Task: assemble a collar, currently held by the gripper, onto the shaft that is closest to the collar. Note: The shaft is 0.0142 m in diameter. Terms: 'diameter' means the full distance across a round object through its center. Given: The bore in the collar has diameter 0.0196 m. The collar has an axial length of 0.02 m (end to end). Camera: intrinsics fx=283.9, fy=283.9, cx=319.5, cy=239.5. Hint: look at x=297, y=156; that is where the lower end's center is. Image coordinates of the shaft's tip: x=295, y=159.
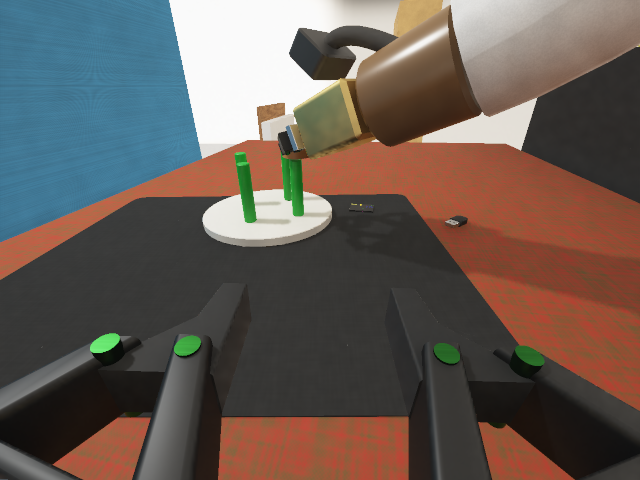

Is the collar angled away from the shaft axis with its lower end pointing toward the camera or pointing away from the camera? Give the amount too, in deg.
0°

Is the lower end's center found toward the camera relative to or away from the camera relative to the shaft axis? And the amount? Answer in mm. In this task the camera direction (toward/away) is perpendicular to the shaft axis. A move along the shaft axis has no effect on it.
Hard to tell from this view: probably between 2.0 mm toward and 19.0 mm away. I'd look again from closer, or from another side.

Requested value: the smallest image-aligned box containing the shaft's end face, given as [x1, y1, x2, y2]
[289, 157, 300, 160]

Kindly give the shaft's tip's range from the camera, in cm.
33.5 cm

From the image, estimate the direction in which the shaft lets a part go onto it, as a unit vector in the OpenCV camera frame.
[0.02, 0.88, 0.47]

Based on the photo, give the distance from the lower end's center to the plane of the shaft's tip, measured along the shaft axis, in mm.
3.2 mm

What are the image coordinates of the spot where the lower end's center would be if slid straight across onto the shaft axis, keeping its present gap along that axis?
x=295, y=156
